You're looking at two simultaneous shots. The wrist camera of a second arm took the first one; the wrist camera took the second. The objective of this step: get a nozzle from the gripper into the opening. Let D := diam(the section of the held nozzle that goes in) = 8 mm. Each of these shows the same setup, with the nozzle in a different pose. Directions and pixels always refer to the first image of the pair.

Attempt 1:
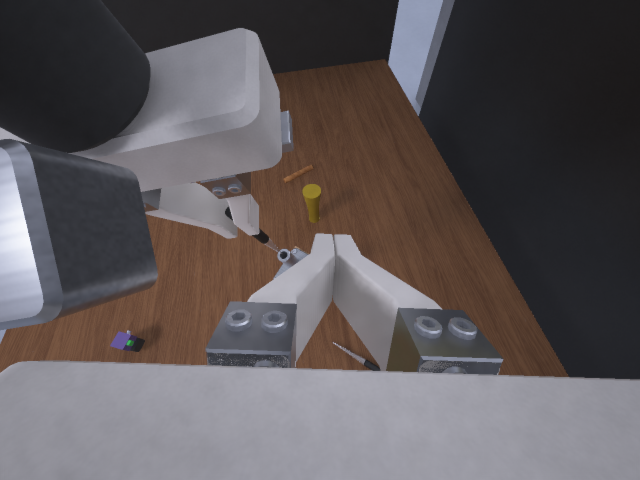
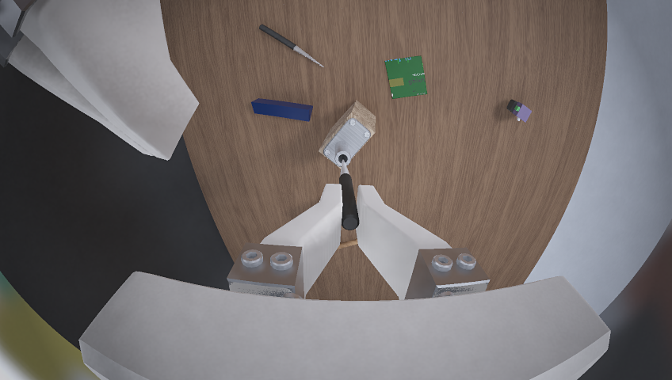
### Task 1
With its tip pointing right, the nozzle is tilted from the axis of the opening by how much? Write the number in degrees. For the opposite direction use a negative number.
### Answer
0
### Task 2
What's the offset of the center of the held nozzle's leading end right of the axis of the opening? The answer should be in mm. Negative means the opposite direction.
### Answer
0
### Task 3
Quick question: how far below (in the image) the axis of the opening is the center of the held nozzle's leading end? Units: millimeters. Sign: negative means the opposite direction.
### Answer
0
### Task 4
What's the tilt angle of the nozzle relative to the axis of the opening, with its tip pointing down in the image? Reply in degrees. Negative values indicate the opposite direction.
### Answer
0

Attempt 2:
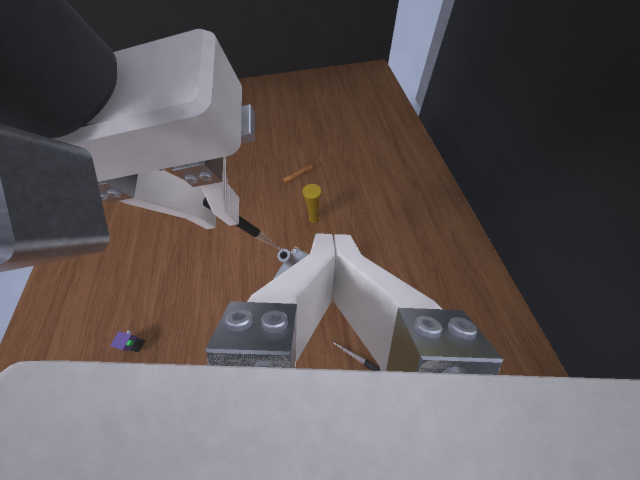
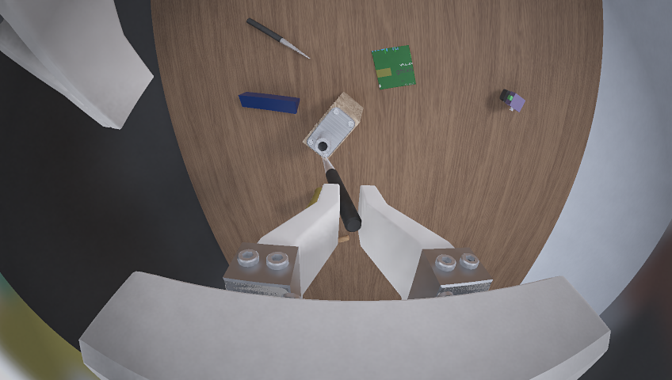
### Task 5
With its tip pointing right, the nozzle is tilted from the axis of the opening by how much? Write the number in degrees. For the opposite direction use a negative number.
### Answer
11
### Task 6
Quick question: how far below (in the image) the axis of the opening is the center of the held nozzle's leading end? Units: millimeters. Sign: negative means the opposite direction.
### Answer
-4
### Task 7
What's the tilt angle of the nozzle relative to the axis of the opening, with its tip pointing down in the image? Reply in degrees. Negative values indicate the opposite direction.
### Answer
4

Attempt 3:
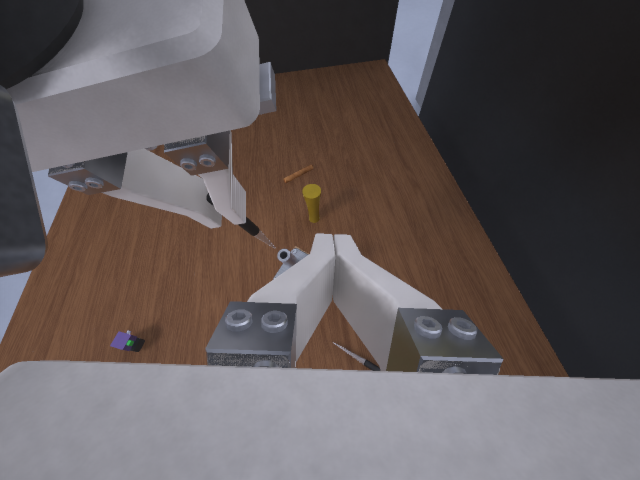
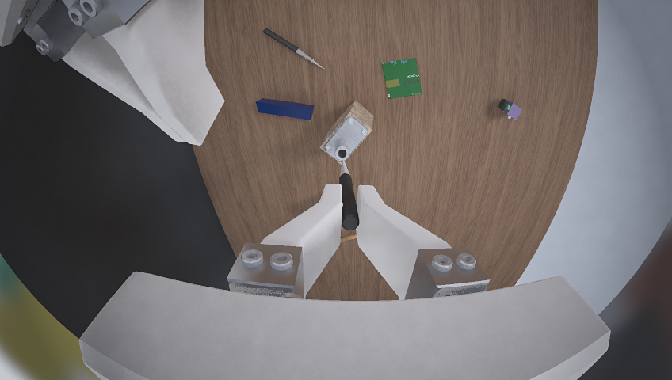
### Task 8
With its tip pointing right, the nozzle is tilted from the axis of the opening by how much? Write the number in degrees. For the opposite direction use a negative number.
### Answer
0
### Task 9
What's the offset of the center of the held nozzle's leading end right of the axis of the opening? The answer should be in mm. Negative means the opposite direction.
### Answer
0
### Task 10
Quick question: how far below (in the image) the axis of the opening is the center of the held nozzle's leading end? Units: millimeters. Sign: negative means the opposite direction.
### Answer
0
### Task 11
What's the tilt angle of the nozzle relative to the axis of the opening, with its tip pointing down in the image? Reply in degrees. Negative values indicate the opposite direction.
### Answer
0

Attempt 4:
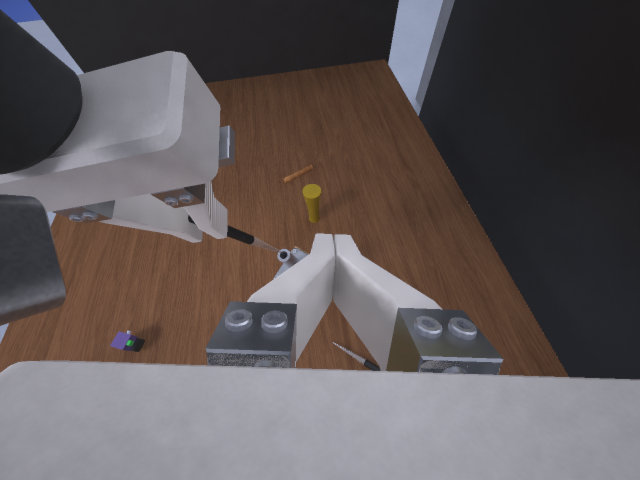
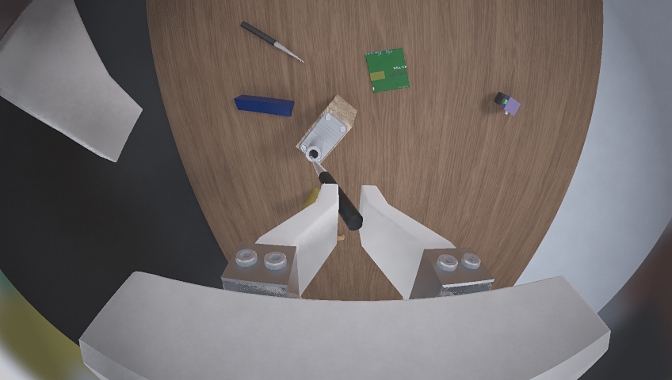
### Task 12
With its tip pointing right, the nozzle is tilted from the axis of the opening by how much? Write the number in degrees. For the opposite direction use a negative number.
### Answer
16
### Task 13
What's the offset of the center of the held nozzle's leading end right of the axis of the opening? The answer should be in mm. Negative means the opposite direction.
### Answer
1
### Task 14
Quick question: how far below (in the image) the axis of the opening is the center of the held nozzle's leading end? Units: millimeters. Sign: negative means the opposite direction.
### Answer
0
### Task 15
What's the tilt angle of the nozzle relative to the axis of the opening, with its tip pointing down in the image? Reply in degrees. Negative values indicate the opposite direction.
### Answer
-1

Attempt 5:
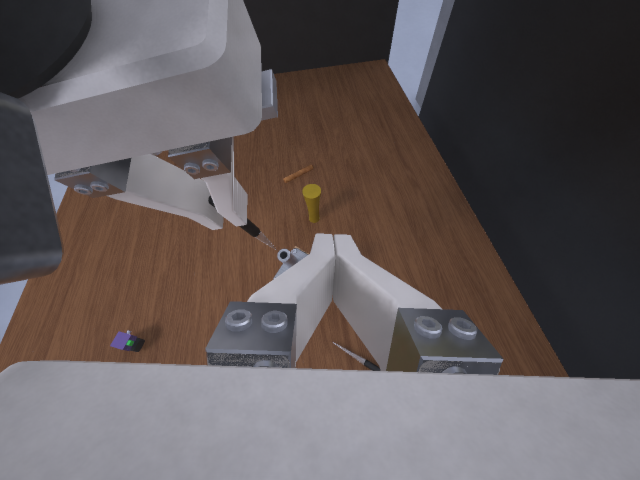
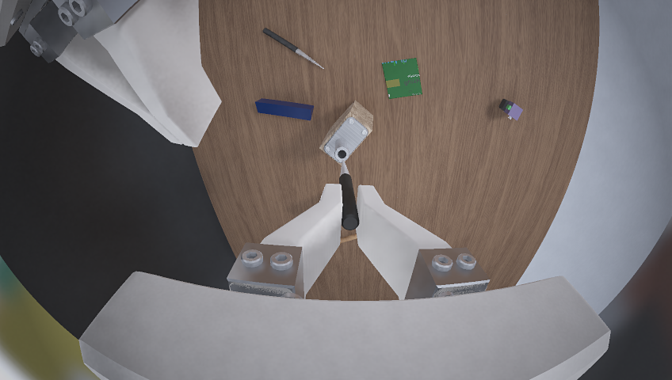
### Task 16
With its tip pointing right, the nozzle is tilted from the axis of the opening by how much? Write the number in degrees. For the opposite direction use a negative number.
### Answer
0
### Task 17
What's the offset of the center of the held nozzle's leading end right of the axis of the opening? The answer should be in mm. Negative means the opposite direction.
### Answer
0
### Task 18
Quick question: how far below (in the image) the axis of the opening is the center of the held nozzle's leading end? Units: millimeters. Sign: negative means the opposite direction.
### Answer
0
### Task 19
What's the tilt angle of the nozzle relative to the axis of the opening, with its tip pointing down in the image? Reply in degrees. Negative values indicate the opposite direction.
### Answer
0
